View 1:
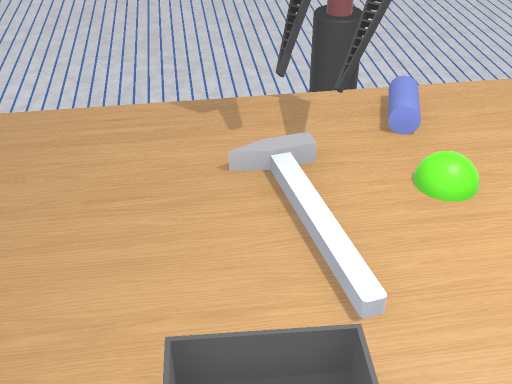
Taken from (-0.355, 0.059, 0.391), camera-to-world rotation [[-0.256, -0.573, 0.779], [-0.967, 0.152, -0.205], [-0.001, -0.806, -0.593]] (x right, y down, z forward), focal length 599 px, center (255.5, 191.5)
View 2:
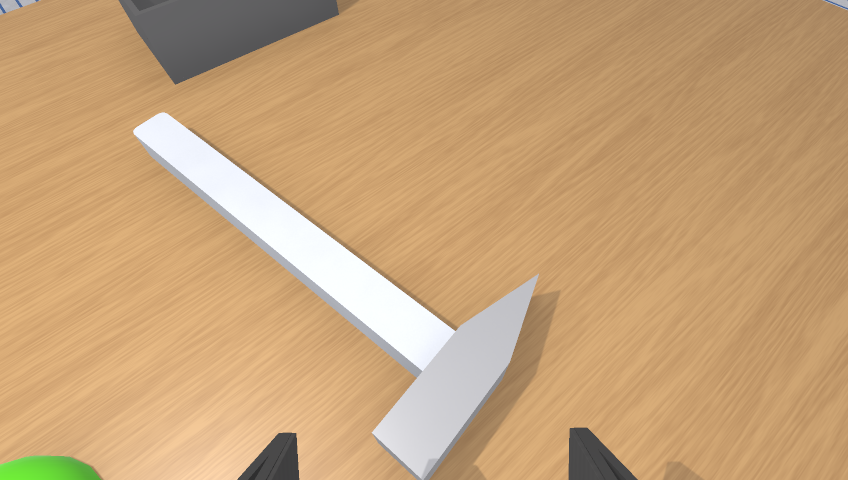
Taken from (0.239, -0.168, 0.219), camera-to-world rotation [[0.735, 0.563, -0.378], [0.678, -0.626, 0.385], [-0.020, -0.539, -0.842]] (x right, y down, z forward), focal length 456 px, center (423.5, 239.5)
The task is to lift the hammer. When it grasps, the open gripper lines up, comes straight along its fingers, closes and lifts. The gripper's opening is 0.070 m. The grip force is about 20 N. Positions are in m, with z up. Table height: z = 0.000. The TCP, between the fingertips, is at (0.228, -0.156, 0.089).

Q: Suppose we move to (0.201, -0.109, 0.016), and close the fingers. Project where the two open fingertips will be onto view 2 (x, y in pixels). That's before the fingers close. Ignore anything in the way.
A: (381, 354) and (535, 351)

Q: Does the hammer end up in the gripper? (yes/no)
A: no

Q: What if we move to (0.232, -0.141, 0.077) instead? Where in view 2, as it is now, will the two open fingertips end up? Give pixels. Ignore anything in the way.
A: (355, 434) and (596, 429)

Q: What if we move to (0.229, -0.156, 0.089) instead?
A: (299, 461) and (570, 457)

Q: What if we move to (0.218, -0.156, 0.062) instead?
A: (299, 447) and (519, 443)

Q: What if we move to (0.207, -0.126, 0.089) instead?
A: (331, 326) and (563, 322)

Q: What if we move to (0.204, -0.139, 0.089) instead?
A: (291, 351) and (530, 346)

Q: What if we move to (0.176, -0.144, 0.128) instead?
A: (159, 236) and (450, 229)
